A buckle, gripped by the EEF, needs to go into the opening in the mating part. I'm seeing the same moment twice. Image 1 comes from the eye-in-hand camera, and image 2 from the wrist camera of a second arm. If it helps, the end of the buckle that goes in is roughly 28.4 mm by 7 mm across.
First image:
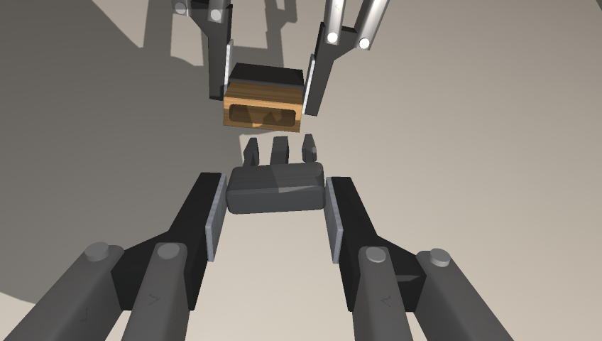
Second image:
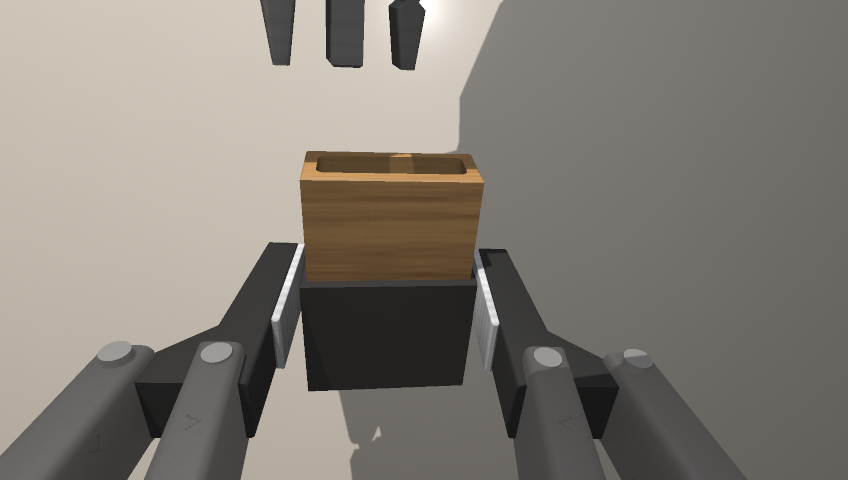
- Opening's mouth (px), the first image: [262, 115]
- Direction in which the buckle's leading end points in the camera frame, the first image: [0.01, -0.56, 0.83]
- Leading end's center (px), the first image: [281, 143]
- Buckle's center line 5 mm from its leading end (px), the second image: [344, 35]
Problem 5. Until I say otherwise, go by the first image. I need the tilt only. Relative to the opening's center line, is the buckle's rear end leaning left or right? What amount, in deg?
Left, 1 degree
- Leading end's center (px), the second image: [344, 64]
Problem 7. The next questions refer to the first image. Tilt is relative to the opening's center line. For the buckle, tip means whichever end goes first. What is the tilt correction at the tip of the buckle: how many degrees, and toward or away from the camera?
4° away from the camera
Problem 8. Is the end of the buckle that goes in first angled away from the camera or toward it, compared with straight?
toward
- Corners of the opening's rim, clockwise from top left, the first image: [229, 103], [296, 110], [294, 127], [229, 120]
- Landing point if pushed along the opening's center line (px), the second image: [345, 156]
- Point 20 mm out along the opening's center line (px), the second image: [395, 61]
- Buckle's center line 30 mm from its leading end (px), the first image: [277, 186]
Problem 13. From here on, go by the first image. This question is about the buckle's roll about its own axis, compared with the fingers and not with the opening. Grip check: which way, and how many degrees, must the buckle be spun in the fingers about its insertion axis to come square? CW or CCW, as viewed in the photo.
CW 8°
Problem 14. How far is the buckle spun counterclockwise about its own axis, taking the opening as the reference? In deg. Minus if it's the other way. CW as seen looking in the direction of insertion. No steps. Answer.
11
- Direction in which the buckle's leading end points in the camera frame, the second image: [-0.09, 0.88, 0.47]
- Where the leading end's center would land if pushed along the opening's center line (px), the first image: [282, 125]
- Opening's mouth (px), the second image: [392, 164]
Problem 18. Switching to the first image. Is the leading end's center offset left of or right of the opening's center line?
Right
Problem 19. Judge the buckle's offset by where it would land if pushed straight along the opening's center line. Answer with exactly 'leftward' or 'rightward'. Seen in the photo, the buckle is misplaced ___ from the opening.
rightward
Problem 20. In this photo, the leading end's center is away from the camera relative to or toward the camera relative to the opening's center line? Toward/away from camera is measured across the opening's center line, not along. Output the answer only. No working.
Away
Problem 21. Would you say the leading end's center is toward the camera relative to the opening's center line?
No
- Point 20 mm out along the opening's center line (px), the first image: [259, 134]
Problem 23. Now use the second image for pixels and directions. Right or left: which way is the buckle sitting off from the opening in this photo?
left
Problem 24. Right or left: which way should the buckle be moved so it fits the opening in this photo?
right
